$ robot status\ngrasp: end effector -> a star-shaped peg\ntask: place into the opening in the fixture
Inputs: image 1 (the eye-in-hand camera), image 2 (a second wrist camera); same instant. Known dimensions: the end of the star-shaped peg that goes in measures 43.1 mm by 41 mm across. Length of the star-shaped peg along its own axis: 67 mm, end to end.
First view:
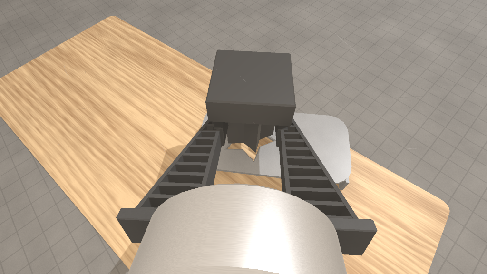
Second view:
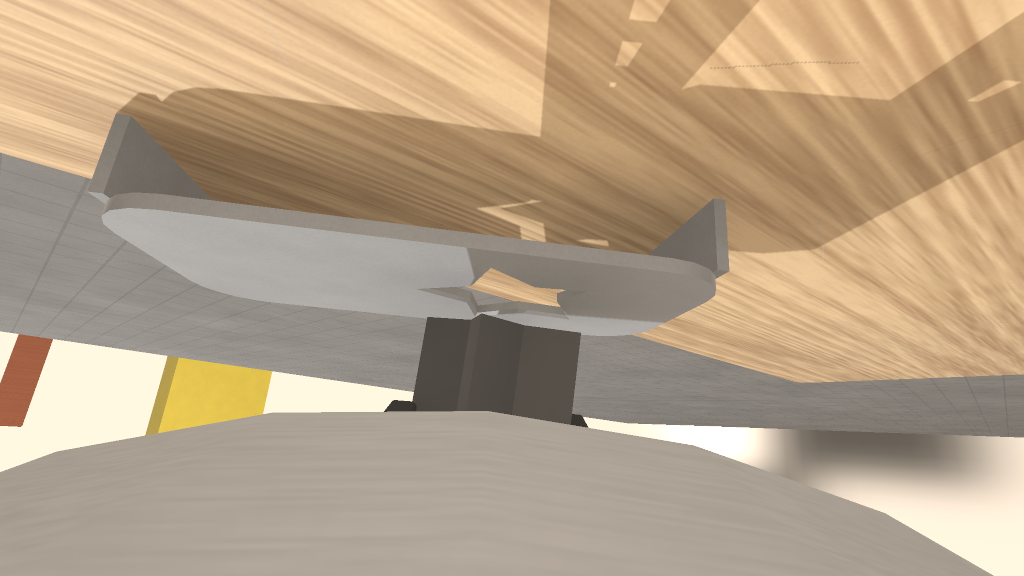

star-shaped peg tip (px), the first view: [248, 133]
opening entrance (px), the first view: [249, 137]
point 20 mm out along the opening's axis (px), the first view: [248, 126]
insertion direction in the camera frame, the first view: [0.05, 0.53, 0.85]
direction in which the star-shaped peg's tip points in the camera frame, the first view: [-0.02, 0.60, 0.80]
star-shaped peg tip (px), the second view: [507, 328]
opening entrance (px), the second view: [510, 299]
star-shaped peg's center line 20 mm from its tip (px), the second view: [497, 401]
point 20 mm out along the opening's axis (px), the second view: [504, 369]
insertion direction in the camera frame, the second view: [0.07, -0.95, 0.30]
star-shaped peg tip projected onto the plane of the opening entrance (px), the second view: [510, 299]
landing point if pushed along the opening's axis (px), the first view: [249, 137]
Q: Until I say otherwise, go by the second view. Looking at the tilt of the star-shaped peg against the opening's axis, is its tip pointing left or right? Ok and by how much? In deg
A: right, 3.7°
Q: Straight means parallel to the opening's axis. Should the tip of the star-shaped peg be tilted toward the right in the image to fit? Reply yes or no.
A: no
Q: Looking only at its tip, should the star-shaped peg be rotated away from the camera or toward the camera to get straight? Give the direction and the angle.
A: Away from the camera, 5.3°
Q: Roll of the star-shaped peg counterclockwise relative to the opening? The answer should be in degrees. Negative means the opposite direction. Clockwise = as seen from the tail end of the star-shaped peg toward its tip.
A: 5.2
